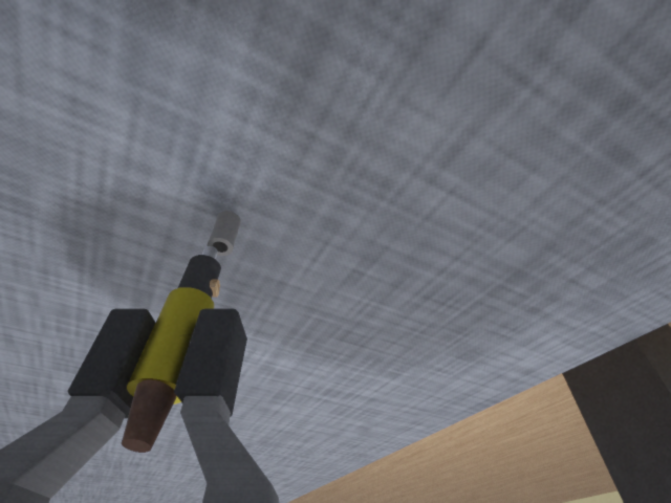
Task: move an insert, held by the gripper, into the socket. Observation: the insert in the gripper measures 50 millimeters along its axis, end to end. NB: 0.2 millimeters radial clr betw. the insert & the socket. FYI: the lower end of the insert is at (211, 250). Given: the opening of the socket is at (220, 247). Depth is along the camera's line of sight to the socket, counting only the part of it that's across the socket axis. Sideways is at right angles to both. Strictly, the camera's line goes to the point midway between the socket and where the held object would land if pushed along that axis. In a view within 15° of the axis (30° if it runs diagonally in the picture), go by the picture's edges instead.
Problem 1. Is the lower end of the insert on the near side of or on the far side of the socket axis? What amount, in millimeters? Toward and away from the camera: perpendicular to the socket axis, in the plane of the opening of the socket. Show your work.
Leading end at (211, 250), socket at (220, 247)
Gap along the axis ≈ 0.2 mm
Pushed straight in, it lands at (211, 250)
Its miss has a component of 5.6 px to the far side
Scale that way ≈ 2.48 px/mm
Offset = 5.6 / 2.48 = 2.3 mm
So: far side, 2.3 mm

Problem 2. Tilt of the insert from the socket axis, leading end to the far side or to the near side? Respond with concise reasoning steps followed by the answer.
Leading end at (211, 250)
30 mm back along its center line: (175, 345)
If it were straight, that would be at (176, 348)
The difference has a component of 3.2 px to the near side
At about 2.29 px/mm, that's 3.2 / 2.29 = 1.4 mm
Its tail end leans asin(1.4 / 30) = 3° that way, so its leading end points to the far side
So: far side

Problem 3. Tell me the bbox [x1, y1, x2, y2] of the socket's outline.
[212, 241, 227, 252]

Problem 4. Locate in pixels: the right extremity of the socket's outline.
(227, 249)

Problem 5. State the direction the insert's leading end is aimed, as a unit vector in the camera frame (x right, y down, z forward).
[0.00, -0.67, 0.74]

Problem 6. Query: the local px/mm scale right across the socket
3.8
